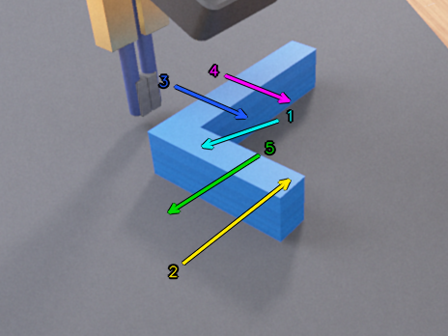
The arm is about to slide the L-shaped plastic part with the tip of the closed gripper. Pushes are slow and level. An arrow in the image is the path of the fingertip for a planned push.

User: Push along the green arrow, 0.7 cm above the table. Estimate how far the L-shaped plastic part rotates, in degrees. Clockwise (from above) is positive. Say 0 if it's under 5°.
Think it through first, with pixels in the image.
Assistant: The push goes from (258, 155) to (169, 212).
In the image, it goes mostly left.
The center of mass is at (240, 129). Projected to the push's height, it's at (241, 141).
The push's line passes below the center of mass.
Pushing left, below the center of mass, turns it clockwise.
Answer: 16
